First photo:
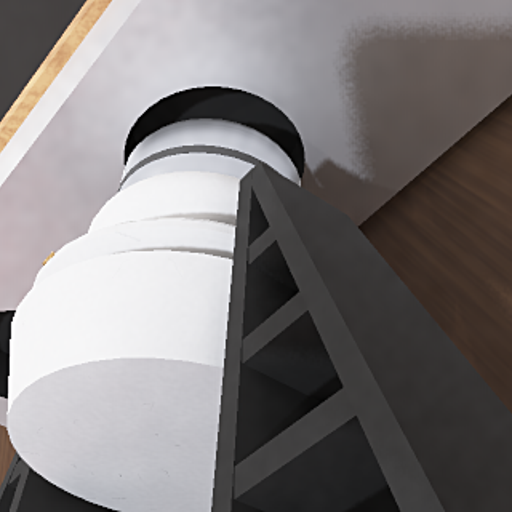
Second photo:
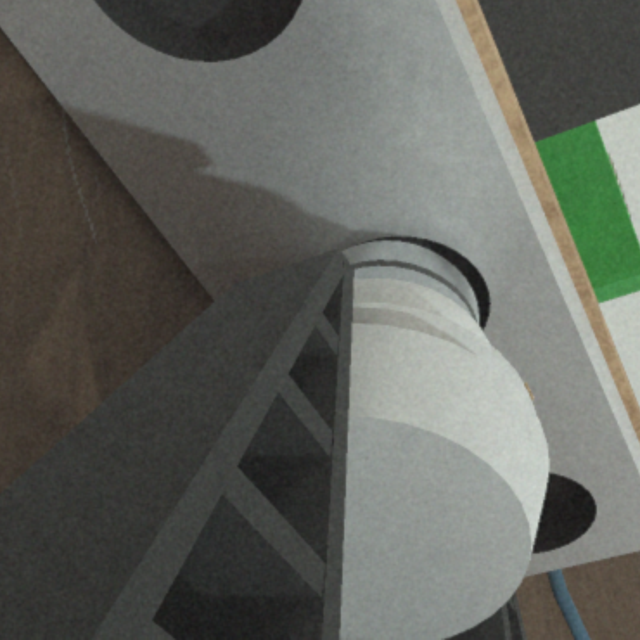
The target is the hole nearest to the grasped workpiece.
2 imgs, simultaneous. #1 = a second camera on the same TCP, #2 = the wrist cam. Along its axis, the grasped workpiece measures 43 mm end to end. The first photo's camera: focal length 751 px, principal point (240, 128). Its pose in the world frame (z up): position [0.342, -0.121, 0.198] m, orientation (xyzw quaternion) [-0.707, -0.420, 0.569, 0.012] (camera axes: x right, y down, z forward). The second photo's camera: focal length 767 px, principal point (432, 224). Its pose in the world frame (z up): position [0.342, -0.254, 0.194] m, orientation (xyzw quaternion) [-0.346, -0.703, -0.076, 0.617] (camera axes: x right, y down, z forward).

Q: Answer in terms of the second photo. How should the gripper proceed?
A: Tilt the grasped workpiece's back end 2 deg right and 6 deg farther from the camera, pivoting on its leading end. Shift the grasped workpiece 2 mm right and 1 mm farther from the camera. Then slide it straight in.
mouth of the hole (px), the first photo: (214, 162)
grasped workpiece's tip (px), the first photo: (213, 183)
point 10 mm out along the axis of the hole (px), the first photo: (212, 205)
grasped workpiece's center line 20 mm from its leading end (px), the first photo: (197, 287)
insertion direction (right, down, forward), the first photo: [0.00, -0.58, 0.81]
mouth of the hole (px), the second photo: (402, 307)
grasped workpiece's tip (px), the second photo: (391, 312)
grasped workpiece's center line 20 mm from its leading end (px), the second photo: (378, 400)
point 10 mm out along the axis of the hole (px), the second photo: (400, 352)
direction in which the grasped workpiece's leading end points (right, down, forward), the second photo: [0.04, -0.49, 0.87]
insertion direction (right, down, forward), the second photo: [0.00, -0.58, 0.81]
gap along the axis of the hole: 2 mm
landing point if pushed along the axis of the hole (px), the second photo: (391, 301)
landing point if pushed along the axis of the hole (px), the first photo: (213, 173)
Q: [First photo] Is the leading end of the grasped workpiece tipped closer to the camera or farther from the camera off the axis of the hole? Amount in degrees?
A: 5 deg closer
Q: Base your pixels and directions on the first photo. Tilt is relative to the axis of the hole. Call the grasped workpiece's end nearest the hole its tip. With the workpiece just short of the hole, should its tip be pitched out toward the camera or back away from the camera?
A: Back away from the camera
